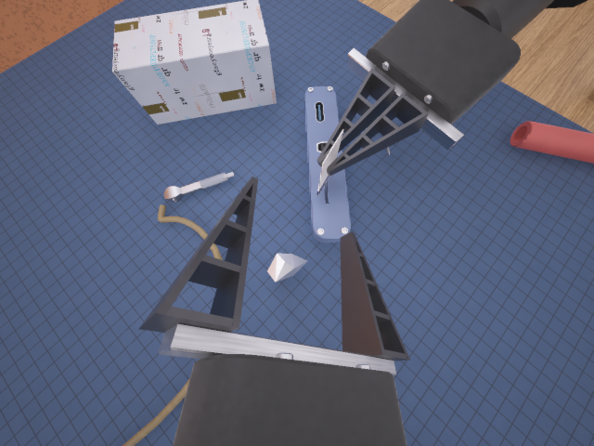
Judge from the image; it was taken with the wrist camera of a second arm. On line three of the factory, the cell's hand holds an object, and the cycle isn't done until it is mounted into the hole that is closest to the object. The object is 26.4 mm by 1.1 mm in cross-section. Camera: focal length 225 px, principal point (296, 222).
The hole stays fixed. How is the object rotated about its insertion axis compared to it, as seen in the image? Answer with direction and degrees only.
clockwise 32 degrees
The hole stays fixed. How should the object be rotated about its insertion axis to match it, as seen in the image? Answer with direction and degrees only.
counterclockwise 32 degrees
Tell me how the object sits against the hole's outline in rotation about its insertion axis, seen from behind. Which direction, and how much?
Clockwise, 32 degrees
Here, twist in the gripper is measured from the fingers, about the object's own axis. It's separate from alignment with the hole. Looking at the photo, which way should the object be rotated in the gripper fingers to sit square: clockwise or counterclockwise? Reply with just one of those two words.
clockwise
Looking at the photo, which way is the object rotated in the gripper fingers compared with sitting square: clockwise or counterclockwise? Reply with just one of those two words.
counterclockwise
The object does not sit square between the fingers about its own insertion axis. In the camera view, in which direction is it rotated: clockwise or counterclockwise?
Counterclockwise
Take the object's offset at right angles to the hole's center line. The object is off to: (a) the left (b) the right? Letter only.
a
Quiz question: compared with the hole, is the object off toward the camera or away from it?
Away from it
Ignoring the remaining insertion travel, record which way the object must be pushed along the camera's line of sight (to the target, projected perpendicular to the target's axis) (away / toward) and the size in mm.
Toward, 1.5 mm
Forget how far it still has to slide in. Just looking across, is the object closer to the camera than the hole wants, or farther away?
farther away
